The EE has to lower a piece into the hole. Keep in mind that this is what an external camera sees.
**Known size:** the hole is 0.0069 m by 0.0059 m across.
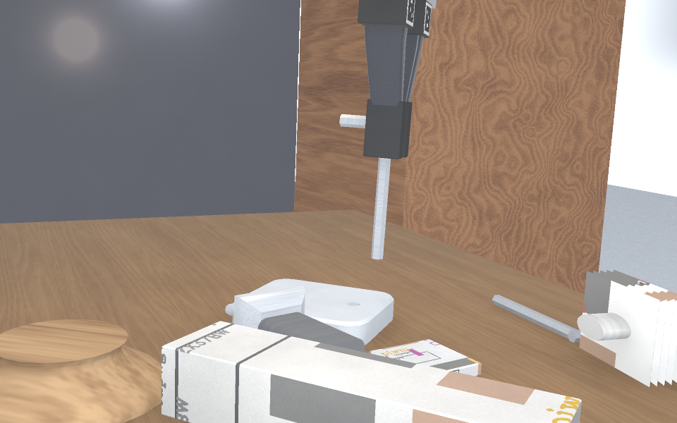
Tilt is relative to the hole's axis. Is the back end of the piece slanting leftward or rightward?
It slants rightward.
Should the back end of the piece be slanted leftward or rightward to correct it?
It should be slanted leftward.
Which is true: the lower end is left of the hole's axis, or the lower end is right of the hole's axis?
right
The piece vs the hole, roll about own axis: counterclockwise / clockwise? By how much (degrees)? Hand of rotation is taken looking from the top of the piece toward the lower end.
Hard to tell from this view: somewhere between 16.0 deg clockwise and 22.0 deg counterclockwise. I'd look again from closer, or from another side.
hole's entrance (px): x=353, y=304
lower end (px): x=376, y=258
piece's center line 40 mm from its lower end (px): x=383, y=179
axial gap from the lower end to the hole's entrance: 24.0 mm
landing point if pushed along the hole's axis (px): x=374, y=305
